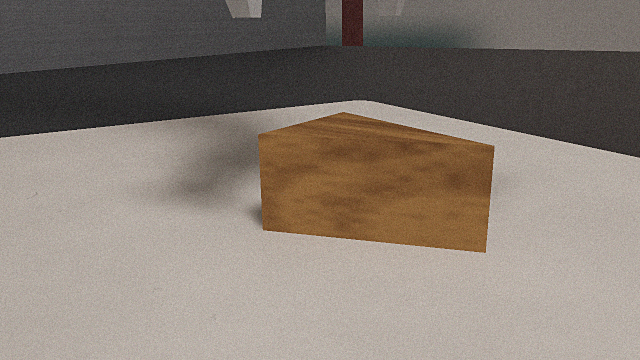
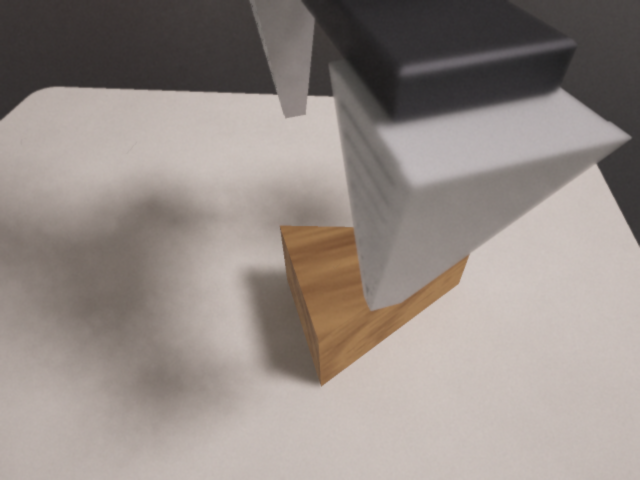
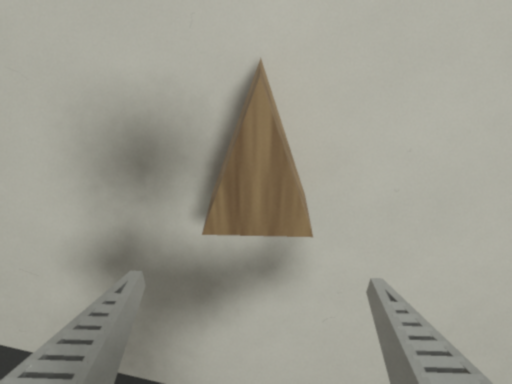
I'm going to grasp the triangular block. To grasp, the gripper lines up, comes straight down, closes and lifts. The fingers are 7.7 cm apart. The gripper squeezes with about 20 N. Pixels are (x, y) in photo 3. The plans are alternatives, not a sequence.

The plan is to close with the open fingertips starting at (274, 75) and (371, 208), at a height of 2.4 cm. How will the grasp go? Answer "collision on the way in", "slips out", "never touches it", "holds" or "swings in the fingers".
collision on the way in

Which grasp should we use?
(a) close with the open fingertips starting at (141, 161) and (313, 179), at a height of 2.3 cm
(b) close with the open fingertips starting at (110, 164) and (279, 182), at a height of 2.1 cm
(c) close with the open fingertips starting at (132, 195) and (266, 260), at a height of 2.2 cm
(a)
